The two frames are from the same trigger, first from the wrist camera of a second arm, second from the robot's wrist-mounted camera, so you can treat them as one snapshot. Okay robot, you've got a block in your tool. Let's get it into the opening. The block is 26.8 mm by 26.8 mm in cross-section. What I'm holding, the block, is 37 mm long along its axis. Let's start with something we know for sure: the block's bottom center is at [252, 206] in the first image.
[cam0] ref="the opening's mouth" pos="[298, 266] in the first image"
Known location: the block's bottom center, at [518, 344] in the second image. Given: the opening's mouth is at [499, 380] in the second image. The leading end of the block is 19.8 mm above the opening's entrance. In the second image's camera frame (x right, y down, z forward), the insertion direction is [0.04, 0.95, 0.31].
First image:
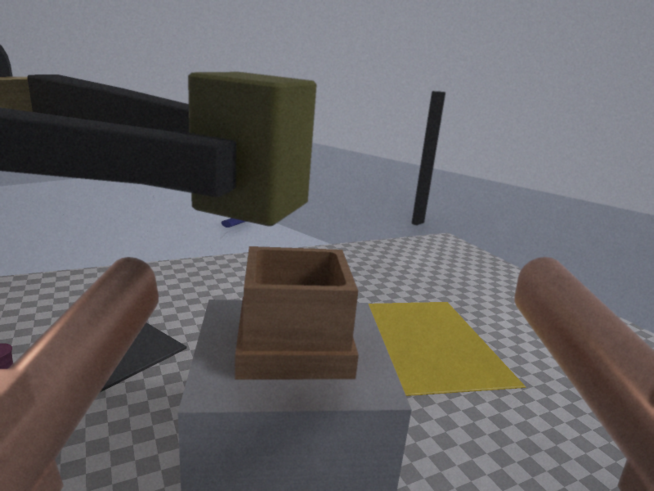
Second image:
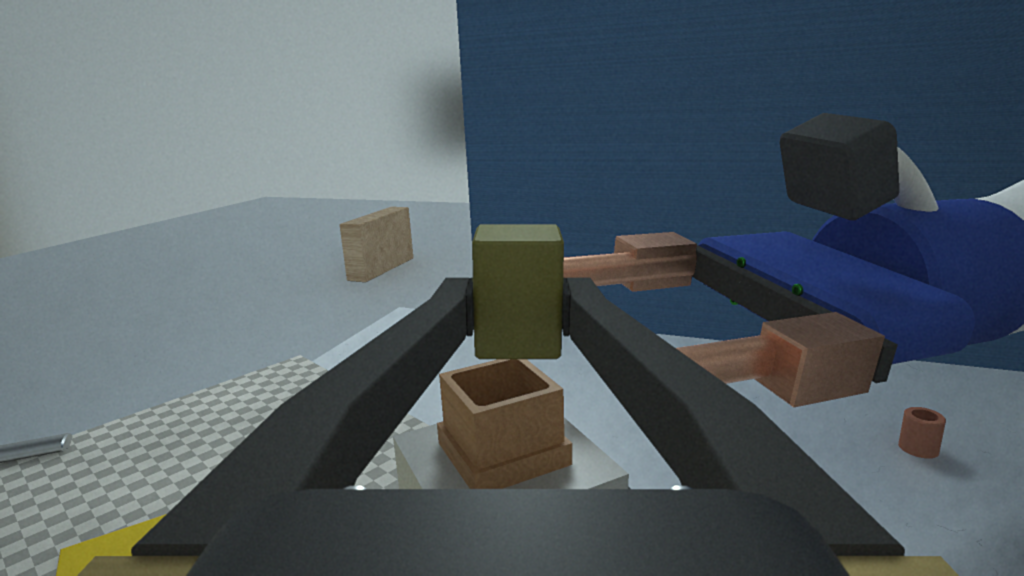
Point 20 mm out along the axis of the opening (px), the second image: [496, 328]

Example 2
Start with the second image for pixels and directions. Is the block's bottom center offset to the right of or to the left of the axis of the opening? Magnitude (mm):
Right, 7.0 mm

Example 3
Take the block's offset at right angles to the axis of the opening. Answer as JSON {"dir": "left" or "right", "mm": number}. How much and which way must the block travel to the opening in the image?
{"dir": "left", "mm": 7.0}

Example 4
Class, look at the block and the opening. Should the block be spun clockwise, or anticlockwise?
anticlockwise

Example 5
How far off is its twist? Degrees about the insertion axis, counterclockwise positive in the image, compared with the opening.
-26
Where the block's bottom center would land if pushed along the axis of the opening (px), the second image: [520, 398]
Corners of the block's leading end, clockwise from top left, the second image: [481, 330], [554, 330], [558, 359], [477, 359]
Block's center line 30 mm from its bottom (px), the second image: [518, 254]
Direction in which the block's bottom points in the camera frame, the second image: [0.00, 0.96, 0.29]
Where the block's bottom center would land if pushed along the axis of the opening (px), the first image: [251, 266]
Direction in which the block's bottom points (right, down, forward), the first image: [-0.09, 0.92, 0.39]
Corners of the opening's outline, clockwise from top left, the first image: [256, 249], [335, 252], [347, 286], [253, 284]

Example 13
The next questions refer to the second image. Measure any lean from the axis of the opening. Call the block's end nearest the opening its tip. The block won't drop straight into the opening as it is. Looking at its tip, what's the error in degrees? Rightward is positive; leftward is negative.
-2°

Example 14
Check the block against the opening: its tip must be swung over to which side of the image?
Right
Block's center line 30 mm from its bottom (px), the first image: [255, 103]
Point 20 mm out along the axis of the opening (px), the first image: [302, 207]

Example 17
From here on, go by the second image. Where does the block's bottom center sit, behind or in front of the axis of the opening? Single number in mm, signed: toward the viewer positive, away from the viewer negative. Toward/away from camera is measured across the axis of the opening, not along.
13.6

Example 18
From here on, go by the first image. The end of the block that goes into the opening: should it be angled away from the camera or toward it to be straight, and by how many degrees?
Toward the camera, 3°
